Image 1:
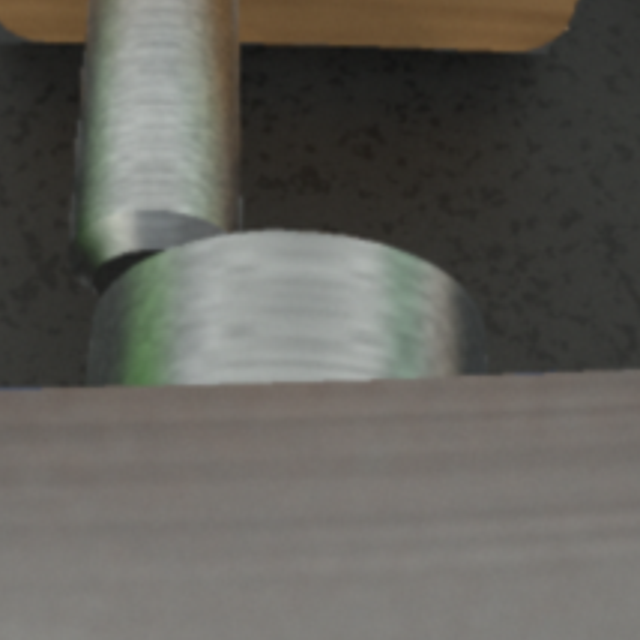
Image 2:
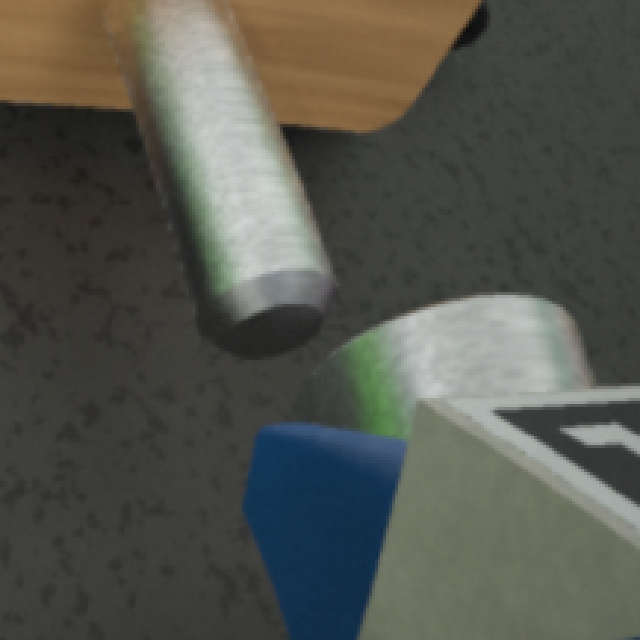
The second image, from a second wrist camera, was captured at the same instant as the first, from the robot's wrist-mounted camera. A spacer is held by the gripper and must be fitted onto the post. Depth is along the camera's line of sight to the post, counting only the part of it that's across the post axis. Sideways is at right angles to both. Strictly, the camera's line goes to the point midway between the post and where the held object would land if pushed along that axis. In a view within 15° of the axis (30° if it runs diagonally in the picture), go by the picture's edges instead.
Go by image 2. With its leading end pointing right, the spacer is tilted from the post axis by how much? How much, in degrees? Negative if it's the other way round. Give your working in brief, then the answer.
Leading end at (436, 380)
10 mm back along its center line: (465, 494)
If it were straight, that would be at (470, 494)
The difference has a component of 4.9 px left
At about 12.2 px/mm, that's 4.9 / 12.2 = 0.4 mm
Its tail end leans asin(0.4 / 10) = 2° that way, so its leading end points right
So: +2
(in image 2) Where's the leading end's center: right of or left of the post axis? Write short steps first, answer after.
Leading end at (436, 380), post at (274, 332)
Gap along the axis ≈ 9.2 mm
Pushed straight on, it lands at (403, 283)
Its miss has a component of 137.7 px right
Scale that way ≈ 11.23 px/mm
Offset = 137.7 / 11.23 = 12.3 mm
So: Right
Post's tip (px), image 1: (154, 283)
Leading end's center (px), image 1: (288, 339)
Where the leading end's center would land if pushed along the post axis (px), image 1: (284, 222)
